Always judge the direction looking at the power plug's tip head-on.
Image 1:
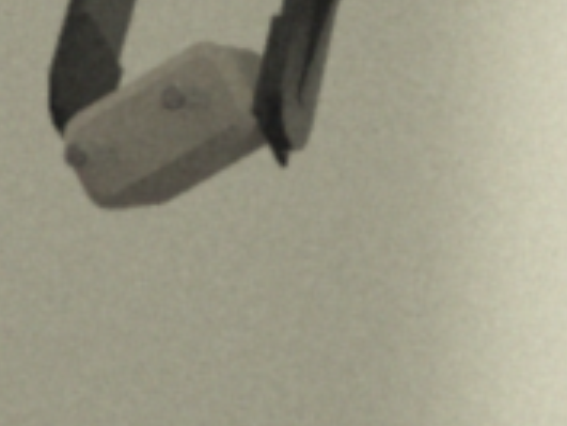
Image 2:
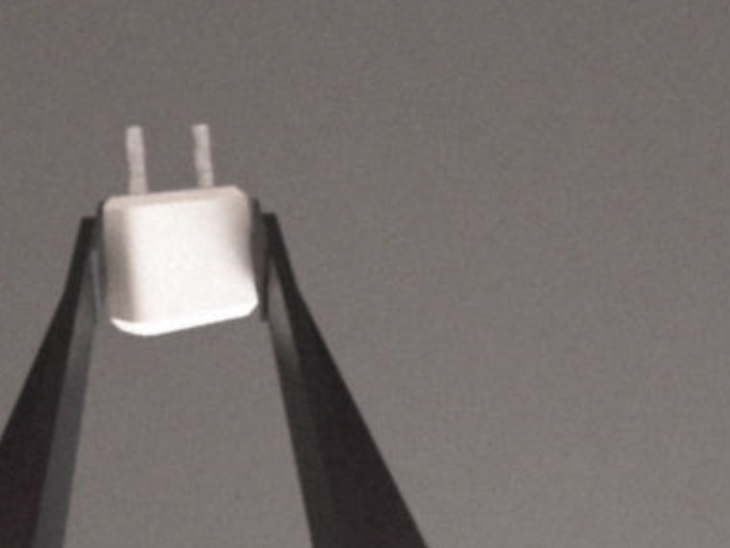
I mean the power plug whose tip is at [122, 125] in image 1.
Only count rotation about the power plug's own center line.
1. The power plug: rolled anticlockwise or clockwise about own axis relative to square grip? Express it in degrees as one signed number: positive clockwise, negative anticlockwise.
-31
